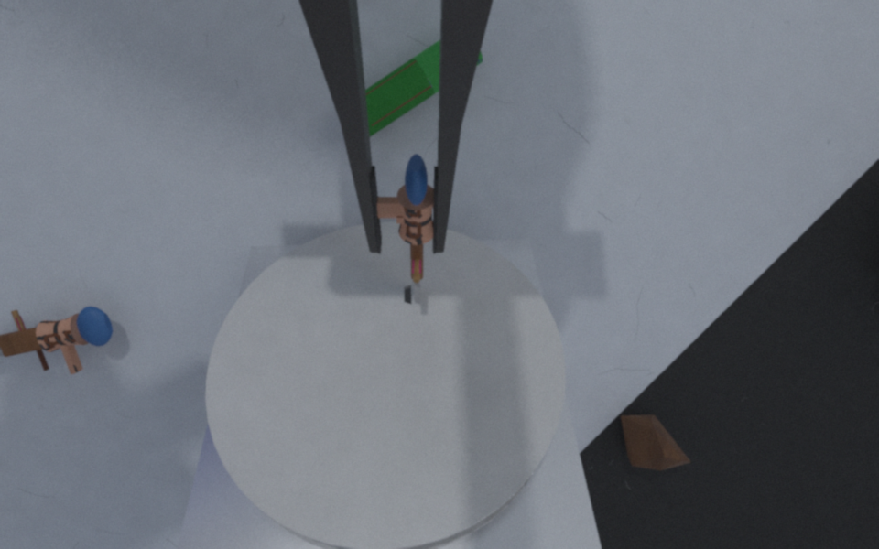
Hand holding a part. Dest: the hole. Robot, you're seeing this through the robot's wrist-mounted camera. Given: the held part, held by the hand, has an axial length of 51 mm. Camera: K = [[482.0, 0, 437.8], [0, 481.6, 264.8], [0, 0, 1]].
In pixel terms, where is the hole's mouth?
(407, 294)
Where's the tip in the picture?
(417, 295)
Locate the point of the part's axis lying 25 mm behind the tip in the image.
(416, 238)
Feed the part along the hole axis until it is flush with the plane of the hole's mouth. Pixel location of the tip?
(417, 296)
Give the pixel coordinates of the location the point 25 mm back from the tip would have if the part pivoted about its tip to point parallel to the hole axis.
(416, 245)
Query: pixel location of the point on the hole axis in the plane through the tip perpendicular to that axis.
(407, 293)
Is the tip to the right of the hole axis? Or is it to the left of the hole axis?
Right
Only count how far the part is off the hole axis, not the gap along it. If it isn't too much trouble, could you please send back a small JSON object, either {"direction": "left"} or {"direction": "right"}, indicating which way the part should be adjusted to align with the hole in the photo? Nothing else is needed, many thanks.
{"direction": "left"}
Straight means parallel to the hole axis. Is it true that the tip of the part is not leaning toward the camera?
No
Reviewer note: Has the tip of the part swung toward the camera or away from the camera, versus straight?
The tip has swung 6° toward the camera.
